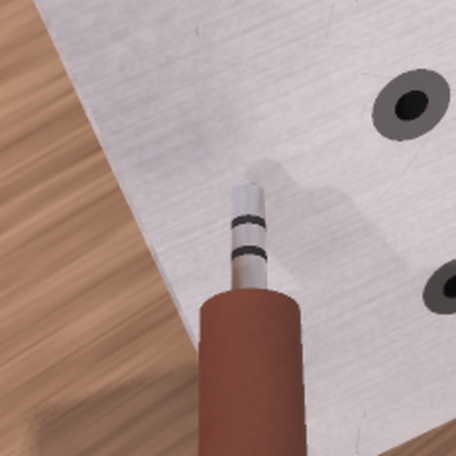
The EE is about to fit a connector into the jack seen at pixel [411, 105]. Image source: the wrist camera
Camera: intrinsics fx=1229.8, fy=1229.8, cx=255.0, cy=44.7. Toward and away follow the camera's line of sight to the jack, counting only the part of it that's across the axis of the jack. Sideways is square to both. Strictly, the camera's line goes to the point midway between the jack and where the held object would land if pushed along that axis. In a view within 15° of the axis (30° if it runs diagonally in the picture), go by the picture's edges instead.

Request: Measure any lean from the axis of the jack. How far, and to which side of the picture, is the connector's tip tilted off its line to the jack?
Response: 23° to the right
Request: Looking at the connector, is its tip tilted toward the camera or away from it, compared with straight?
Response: toward
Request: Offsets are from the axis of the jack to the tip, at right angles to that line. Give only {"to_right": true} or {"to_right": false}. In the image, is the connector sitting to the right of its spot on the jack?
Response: {"to_right": false}
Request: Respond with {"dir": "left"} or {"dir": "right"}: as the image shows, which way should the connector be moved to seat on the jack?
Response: {"dir": "right"}
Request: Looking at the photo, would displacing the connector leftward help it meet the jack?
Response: No
